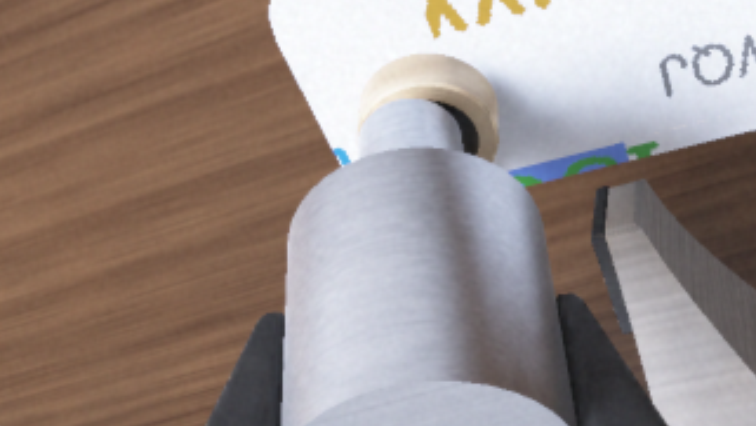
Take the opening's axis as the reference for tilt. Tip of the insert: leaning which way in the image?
Left
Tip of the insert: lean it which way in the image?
Right
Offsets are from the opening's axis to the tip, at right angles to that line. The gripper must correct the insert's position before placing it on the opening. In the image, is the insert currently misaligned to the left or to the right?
To the left
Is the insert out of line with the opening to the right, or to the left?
left
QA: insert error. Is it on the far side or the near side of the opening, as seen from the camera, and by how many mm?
Near side, 3.2 mm
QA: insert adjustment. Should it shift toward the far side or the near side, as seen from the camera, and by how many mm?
Far side, 3.2 mm
